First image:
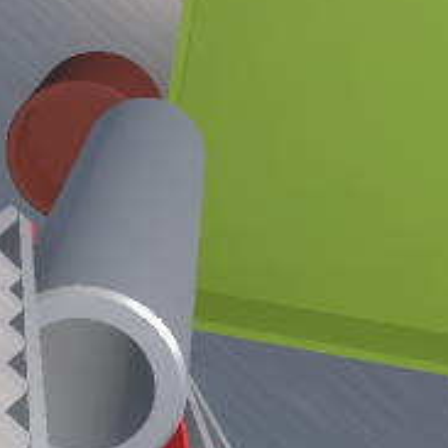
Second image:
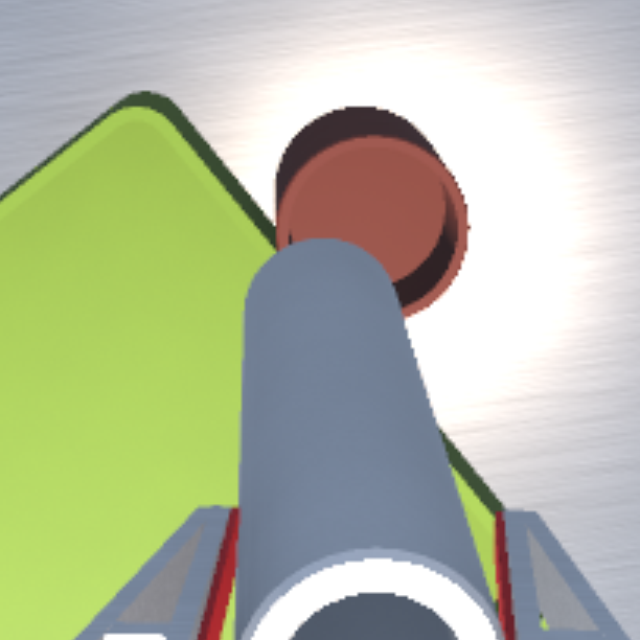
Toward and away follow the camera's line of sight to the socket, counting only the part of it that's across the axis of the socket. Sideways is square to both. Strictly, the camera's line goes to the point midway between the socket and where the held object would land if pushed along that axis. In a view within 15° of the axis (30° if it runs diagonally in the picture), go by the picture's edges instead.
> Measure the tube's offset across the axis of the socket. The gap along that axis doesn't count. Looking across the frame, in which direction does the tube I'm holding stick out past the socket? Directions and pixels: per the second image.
To the left.
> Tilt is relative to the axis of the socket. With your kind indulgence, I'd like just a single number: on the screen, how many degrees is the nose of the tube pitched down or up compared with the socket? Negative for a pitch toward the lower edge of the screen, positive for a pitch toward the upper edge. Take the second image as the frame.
+2°
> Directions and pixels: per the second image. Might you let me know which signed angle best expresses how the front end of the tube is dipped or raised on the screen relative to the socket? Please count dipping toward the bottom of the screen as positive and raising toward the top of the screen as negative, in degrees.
-2°
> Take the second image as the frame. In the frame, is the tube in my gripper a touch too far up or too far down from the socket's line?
down
